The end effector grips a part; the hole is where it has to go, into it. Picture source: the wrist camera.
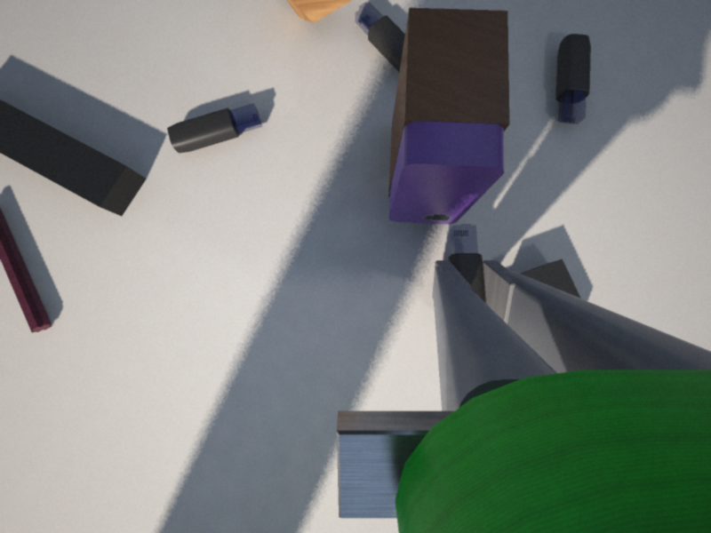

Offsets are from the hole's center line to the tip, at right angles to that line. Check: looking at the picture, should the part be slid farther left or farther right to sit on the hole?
Farther left
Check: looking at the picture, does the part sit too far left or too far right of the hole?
Too far right
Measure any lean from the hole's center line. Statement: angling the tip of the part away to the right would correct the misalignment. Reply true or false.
true
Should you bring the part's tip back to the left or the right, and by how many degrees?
The right, 4°
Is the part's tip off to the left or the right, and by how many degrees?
The left, 4°
